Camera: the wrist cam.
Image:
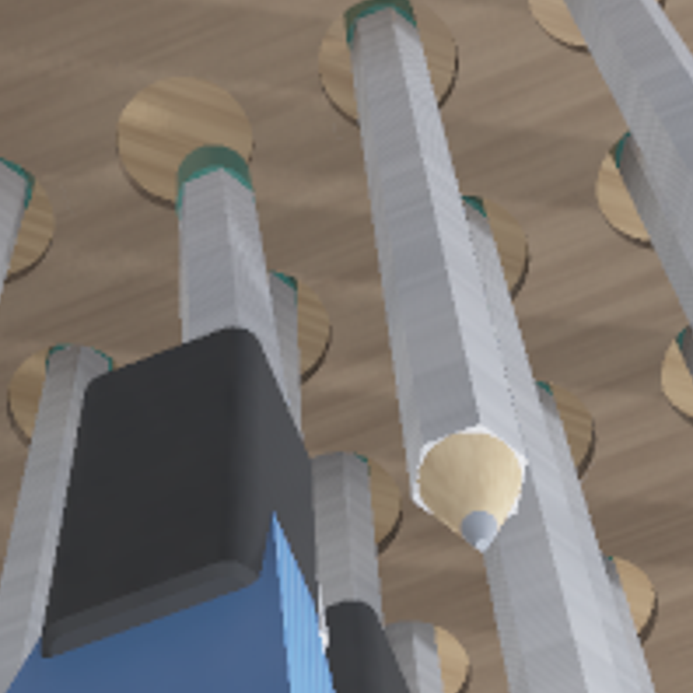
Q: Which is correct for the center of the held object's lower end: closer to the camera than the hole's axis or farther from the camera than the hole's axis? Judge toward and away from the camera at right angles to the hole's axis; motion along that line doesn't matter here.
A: farther

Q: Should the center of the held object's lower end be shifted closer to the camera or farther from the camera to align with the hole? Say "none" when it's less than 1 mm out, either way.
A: closer

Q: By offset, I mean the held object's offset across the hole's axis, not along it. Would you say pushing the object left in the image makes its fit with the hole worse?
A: No

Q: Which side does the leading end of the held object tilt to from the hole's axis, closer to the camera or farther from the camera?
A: farther

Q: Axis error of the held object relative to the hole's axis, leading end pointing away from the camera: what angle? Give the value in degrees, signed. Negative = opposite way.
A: 6.1

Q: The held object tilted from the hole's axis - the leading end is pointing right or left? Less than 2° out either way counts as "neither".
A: neither

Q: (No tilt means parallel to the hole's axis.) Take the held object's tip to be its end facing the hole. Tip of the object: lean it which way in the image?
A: Right
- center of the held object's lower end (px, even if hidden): x=213, y=180
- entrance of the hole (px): x=184, y=144
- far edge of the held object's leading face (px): x=211, y=207
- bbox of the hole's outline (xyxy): [115, 76, 253, 210]
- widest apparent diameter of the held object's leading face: 56 px
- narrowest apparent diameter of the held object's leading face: 55 px
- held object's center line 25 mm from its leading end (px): x=218, y=231
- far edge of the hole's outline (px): x=179, y=210
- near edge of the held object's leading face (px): x=215, y=152
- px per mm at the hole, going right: 9.4
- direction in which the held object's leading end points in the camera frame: [-0.04, -0.33, 0.94]
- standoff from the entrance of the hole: 7.5 mm
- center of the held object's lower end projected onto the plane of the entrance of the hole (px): x=214, y=159
